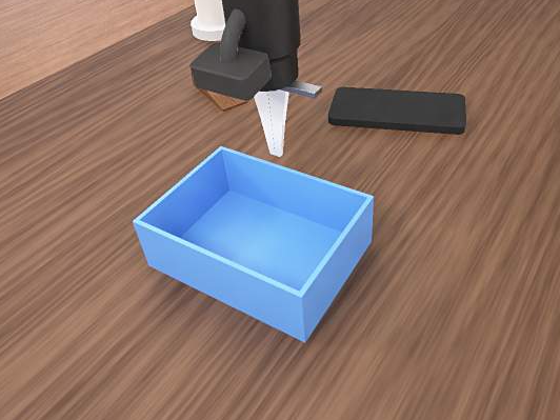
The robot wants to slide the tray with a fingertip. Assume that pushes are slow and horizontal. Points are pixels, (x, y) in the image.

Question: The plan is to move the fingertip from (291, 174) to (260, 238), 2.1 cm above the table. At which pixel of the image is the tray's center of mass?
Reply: (258, 238)

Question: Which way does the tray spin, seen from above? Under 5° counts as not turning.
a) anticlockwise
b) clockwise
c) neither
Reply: c
